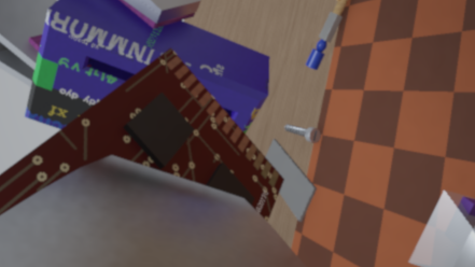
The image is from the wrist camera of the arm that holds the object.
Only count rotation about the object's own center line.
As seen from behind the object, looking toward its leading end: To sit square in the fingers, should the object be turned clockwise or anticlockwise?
Anticlockwise
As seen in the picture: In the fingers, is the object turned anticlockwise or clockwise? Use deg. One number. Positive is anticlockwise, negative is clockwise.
-21
